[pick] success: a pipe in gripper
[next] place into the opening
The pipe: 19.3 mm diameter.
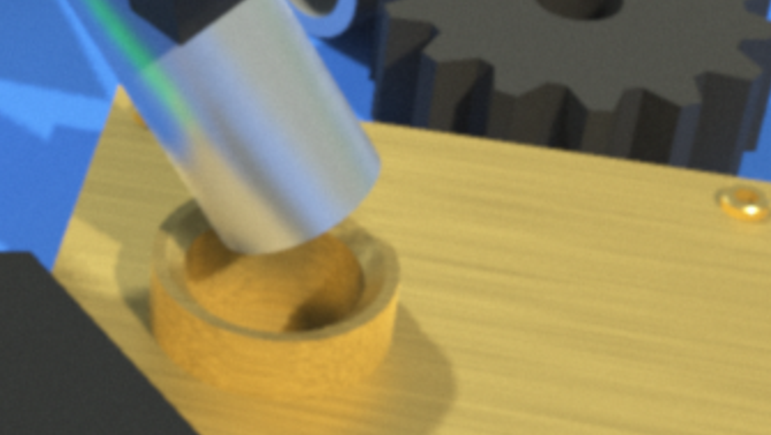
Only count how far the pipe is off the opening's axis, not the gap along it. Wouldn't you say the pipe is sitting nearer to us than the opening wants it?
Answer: No

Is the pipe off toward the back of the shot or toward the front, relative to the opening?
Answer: Toward the back

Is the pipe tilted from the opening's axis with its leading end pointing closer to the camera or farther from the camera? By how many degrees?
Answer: closer, 4°

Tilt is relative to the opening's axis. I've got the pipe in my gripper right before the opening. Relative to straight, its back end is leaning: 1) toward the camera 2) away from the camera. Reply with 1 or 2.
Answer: 2

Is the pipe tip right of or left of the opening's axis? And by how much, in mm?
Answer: right, 1.8 mm

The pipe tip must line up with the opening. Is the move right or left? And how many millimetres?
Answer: left, 1.8 mm

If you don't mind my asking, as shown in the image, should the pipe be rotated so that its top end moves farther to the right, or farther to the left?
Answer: Its top end should move 32° farther to the right.
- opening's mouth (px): (274, 259)
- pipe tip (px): (298, 195)
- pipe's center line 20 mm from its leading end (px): (209, 54)
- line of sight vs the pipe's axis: 61°
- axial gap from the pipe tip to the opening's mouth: 8.0 mm
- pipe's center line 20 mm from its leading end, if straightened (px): (314, 46)
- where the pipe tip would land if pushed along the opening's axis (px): (292, 250)
